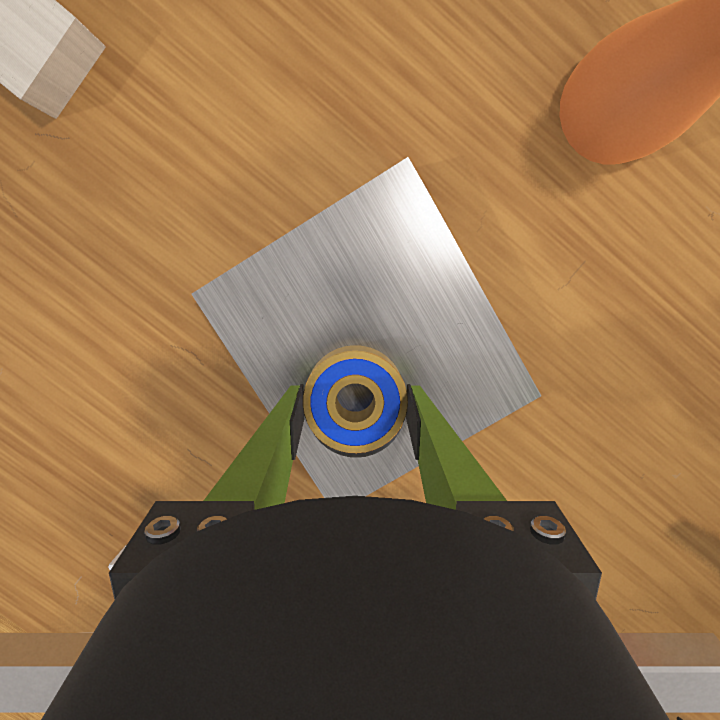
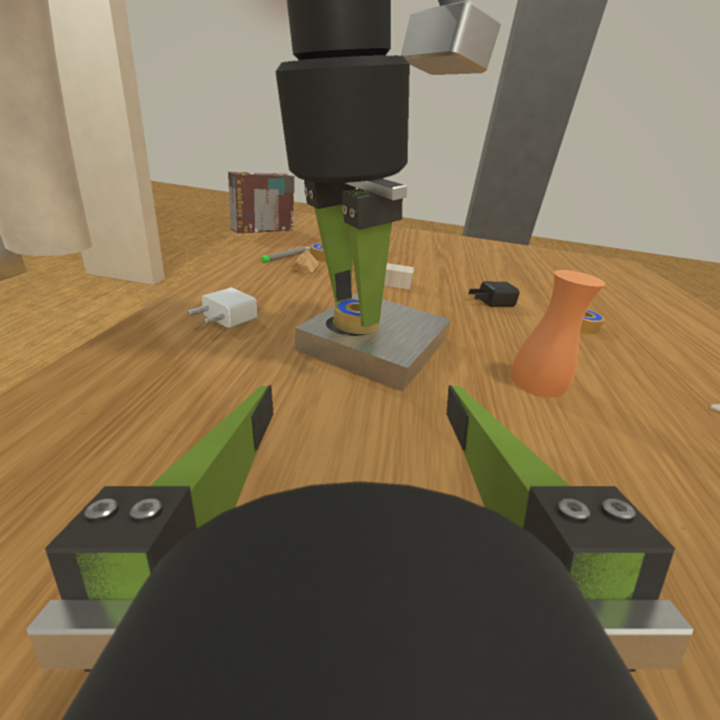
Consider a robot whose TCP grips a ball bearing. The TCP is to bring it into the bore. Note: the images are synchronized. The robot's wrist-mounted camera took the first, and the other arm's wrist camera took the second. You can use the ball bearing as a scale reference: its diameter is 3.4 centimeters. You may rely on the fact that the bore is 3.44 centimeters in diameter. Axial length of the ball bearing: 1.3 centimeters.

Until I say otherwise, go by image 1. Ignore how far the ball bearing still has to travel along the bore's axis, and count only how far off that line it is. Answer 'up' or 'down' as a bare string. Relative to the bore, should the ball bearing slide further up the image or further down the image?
down
